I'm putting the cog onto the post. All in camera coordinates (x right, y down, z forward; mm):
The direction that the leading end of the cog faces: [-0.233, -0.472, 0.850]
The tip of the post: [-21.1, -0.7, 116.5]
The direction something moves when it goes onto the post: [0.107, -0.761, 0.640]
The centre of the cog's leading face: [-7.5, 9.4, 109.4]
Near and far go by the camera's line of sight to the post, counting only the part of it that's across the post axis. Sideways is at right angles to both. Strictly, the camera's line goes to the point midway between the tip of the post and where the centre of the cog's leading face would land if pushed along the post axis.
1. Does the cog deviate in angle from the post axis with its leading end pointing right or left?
Left

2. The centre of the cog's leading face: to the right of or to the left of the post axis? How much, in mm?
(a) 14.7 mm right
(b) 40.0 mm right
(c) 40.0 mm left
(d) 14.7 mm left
a

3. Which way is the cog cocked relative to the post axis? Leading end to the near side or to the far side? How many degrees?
25° to the far side
